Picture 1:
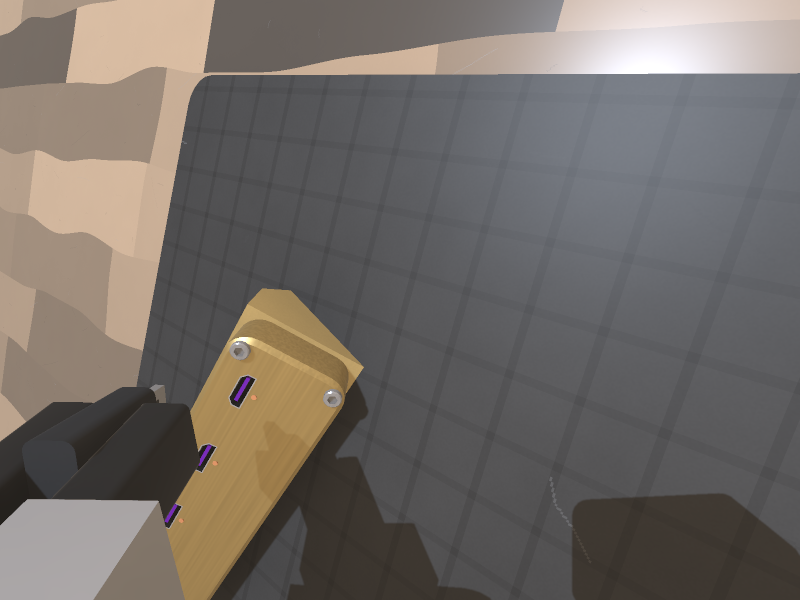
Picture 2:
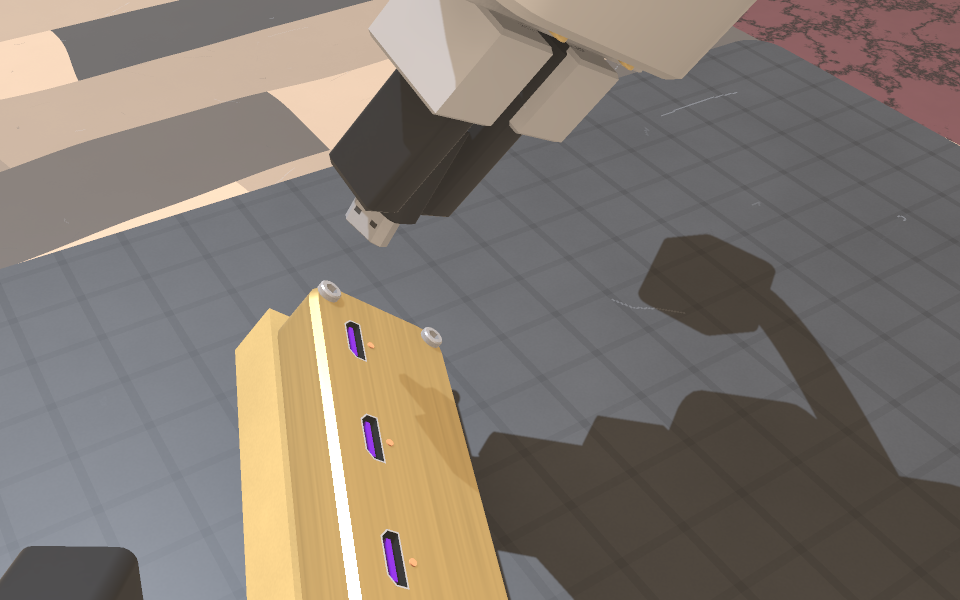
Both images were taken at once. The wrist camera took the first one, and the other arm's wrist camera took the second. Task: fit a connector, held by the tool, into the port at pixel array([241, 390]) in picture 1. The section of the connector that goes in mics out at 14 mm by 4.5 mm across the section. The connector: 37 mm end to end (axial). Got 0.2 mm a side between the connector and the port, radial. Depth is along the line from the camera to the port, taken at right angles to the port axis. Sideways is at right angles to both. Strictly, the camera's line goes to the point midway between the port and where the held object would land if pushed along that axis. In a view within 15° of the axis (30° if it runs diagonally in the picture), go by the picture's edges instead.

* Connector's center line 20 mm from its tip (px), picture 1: x=111, y=443
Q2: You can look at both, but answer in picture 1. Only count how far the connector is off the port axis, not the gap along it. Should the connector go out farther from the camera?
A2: Yes
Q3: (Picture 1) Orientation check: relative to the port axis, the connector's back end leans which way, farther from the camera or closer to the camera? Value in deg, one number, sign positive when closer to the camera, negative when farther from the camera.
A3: +8
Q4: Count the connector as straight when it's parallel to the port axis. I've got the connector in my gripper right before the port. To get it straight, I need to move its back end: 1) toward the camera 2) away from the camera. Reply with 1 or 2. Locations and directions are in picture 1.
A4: 2
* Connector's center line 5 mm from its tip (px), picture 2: x=372, y=215
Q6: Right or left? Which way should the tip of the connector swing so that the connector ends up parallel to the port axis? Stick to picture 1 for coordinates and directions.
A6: Left
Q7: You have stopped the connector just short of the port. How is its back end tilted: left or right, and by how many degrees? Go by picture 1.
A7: Left, 7°
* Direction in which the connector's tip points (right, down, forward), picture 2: [-0.51, 0.79, 0.35]
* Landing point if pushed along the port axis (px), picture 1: x=202, y=359
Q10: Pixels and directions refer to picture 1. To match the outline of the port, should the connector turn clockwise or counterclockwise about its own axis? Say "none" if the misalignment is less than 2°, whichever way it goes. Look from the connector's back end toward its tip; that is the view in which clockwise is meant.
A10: Clockwise
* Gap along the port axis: 29 mm
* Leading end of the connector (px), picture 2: x=363, y=231
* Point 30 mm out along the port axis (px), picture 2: x=421, y=264
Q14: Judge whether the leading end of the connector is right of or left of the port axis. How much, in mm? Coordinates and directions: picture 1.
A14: 17 mm left
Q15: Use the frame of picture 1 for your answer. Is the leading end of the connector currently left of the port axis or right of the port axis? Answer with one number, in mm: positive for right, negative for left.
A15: -17
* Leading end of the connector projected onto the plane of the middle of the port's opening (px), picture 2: x=301, y=305
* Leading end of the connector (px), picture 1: x=159, y=407
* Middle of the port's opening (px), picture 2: x=355, y=339
